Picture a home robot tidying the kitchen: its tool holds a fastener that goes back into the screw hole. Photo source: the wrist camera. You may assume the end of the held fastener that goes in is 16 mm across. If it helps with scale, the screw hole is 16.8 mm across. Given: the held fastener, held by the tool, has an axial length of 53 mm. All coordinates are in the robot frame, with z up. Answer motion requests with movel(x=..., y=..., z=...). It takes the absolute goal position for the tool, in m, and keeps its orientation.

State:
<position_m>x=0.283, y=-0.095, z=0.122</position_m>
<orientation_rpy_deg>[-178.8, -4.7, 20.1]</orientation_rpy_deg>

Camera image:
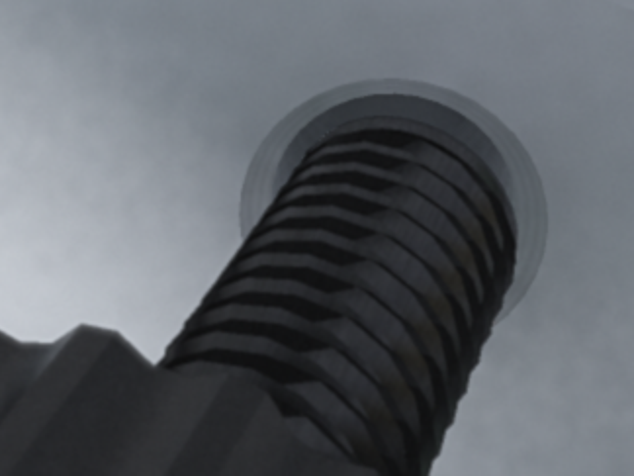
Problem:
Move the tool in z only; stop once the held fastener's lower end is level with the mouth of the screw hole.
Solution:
movel(x=0.283, y=-0.095, z=0.120)
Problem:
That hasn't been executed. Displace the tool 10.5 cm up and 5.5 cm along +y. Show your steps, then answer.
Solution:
Now at x=0.283, y=-0.095, z=0.122
Move by x=0.000, y=0.055, z=0.105
x: 0.283 + 0.000 = 0.283
y: -0.095 + 0.055 = -0.040
z: 0.122 + 0.105 = 0.227
So: movel(x=0.283, y=-0.040, z=0.227)
